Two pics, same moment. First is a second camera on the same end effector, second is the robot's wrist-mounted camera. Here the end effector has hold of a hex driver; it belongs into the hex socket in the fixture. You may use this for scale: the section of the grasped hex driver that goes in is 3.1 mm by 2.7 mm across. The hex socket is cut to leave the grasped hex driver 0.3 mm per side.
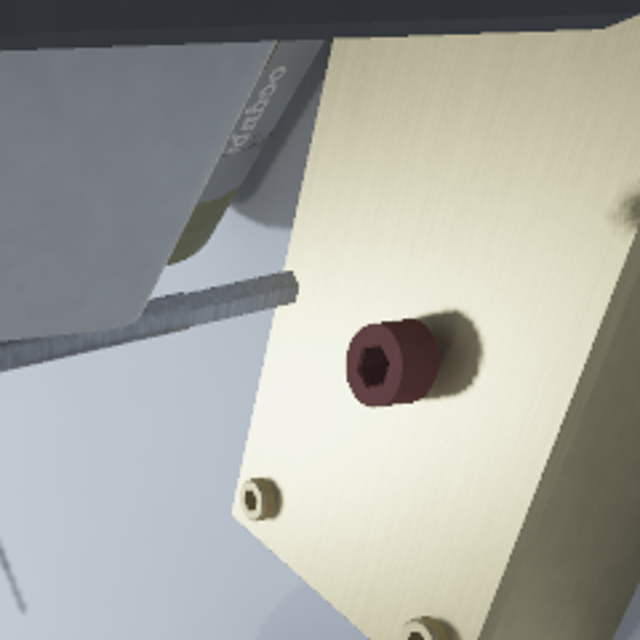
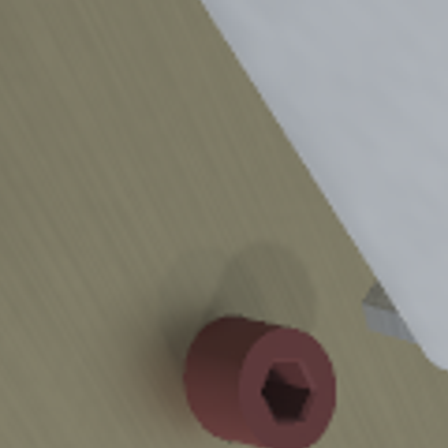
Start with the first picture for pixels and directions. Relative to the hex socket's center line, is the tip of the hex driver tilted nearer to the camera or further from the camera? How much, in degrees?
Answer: 2° nearer

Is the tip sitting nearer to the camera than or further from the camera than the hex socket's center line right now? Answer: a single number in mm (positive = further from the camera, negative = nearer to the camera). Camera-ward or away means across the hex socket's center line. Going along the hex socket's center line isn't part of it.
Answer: -3.0

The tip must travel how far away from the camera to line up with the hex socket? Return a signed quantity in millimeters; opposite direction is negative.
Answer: +3.0

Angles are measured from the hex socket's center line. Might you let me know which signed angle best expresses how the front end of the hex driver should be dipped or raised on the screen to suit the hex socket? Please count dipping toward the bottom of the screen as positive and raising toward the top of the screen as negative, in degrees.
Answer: +5°

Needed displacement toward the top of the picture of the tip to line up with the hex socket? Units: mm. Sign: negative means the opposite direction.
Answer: -7.6

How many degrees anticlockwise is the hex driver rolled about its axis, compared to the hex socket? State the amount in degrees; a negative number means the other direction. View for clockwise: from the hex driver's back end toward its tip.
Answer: -6

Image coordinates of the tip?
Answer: x=290, y=287

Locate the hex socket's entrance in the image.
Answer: x=372, y=366

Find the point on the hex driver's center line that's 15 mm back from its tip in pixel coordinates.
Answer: x=127, y=323

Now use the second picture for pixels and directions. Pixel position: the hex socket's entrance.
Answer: x=289, y=391

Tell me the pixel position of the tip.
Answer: x=378, y=306

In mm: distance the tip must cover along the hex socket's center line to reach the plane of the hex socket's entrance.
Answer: 10.1 mm

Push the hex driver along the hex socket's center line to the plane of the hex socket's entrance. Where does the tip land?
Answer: x=221, y=273

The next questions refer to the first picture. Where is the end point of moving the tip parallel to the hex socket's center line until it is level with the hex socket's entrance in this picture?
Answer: x=392, y=274

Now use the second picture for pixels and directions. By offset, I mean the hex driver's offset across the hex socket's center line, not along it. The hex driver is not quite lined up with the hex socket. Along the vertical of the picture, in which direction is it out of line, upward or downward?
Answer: Upward

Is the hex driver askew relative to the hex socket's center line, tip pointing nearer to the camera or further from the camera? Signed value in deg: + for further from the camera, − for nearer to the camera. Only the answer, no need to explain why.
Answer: -4

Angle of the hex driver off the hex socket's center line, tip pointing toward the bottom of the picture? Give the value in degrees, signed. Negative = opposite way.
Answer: -4
